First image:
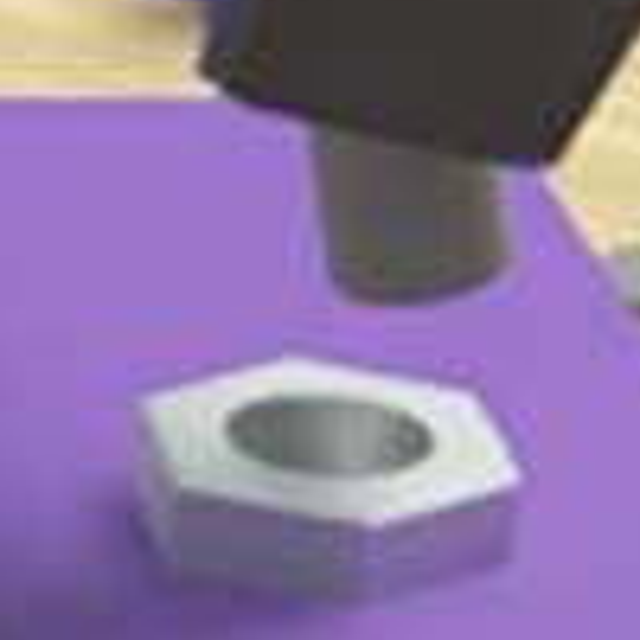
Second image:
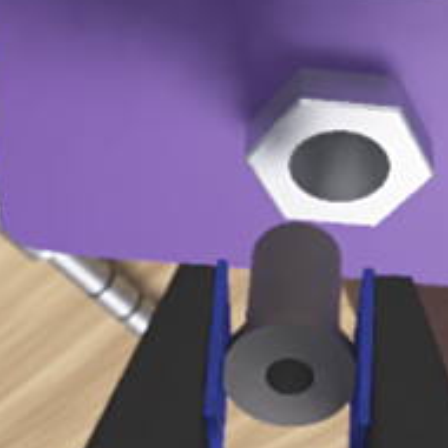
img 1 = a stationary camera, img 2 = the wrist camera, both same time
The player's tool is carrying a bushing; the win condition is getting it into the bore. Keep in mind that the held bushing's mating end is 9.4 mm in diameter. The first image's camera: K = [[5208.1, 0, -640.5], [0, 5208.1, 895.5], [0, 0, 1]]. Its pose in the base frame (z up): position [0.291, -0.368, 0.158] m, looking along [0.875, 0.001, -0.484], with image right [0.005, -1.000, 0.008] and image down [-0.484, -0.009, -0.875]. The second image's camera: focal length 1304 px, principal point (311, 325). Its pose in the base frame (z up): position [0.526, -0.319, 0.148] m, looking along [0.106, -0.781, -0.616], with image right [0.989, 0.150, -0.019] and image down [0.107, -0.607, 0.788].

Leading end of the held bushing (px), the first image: (420, 264)
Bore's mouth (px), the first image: (329, 434)
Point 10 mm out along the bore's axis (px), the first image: (348, 256)
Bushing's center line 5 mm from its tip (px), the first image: (408, 175)
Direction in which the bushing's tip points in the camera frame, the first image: [0.22, 0.83, 0.51]
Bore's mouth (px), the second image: (339, 167)
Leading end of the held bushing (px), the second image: (296, 259)
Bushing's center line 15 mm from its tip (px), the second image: (291, 350)
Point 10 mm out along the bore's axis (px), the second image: (339, 236)
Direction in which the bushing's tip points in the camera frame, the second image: [0.03, -0.62, 0.78]
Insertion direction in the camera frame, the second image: [0.02, -0.79, 0.62]
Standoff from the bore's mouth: 11.2 mm
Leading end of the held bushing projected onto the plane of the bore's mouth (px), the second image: (299, 181)
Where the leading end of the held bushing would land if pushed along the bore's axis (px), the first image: (397, 466)
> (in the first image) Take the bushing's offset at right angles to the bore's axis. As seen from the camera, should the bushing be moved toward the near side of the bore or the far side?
far
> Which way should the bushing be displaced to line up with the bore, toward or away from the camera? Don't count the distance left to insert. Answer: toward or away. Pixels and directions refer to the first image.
away
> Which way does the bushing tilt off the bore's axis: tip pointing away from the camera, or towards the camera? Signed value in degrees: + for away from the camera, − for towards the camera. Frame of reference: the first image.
+5
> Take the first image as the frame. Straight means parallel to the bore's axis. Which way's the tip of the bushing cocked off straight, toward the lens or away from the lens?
Away
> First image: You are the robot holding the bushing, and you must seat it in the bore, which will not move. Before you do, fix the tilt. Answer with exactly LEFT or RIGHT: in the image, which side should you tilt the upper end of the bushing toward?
RIGHT
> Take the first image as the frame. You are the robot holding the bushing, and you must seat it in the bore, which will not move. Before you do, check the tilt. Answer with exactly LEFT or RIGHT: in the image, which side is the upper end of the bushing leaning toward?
LEFT
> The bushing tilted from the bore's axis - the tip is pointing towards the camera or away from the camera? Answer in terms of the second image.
Away
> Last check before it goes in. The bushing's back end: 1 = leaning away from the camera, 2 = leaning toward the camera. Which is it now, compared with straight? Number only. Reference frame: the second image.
2
